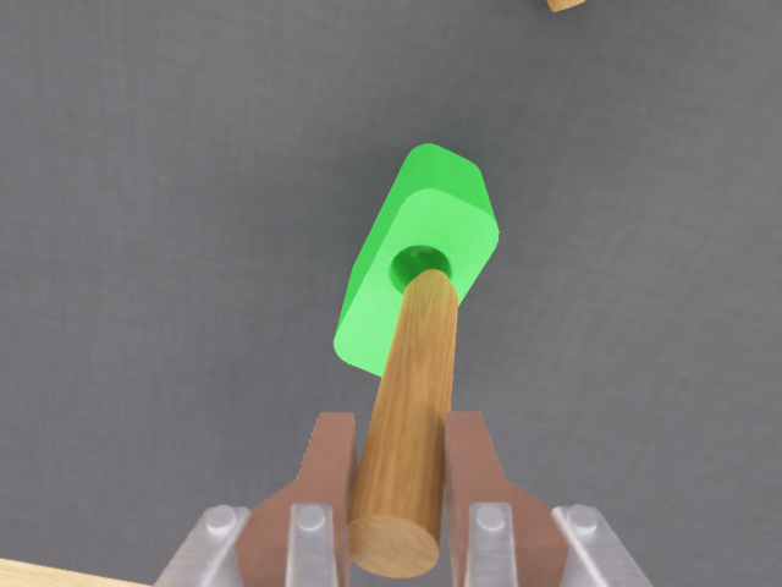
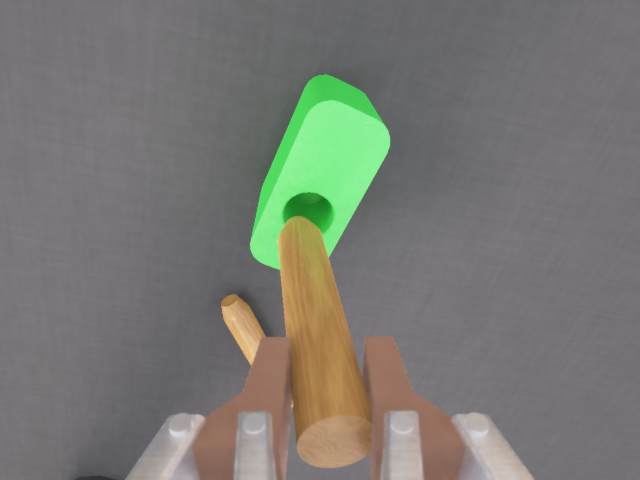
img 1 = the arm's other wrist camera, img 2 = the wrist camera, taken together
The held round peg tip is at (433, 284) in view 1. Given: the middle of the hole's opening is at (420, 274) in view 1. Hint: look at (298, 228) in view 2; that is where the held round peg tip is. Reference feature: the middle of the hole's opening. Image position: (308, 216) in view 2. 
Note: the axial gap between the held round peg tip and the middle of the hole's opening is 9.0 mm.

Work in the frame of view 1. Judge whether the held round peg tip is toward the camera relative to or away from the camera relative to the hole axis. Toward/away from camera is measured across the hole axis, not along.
toward

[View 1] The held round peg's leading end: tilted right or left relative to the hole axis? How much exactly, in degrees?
right, 5°

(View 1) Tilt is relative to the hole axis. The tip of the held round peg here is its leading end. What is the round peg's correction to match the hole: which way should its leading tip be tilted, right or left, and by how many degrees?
Left, 5 degrees
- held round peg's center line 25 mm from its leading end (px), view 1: (426, 322)
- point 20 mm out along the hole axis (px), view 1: (419, 302)
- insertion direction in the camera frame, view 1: [0.05, -0.50, 0.86]
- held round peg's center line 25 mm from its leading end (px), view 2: (303, 259)
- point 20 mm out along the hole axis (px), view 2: (309, 238)
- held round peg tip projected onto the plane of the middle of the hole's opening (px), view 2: (298, 218)
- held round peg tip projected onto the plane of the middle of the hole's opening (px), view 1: (432, 272)
